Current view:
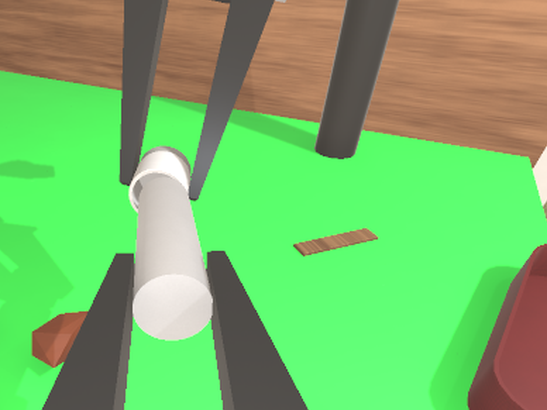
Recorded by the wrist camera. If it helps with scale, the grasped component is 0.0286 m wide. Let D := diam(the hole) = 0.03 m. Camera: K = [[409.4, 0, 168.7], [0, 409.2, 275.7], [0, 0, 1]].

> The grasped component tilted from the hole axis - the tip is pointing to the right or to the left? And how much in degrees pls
7° left

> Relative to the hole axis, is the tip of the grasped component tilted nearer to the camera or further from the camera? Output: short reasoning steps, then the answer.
If it were straight, the grasped component would be seen about 30° from end-on
It's seen about 21° from end-on
Its rear end leans 30 - 21 = 9° nearer to the camera, so its tip points further from the camera
Answer: further

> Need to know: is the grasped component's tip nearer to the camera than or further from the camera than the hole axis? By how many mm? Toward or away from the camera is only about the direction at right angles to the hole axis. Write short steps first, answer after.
Tip at (163, 201), hole at (157, 197)
Gap along the axis ≈ 5.3 mm
Pushed straight in, it lands at (165, 197)
Its miss has a component of 2.0 px nearer to the camera
Scale that way ≈ 1.54 px/mm
Offset = 2.0 / 1.54 = 1.3 mm
Answer: 1.3 mm nearer

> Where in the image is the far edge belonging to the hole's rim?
(151, 218)

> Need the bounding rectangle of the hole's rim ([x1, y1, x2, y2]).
[132, 172, 183, 219]

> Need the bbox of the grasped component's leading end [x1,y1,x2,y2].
[138, 177, 188, 224]

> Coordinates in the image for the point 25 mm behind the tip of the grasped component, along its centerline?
(165, 219)

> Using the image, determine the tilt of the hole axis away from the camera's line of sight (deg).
29
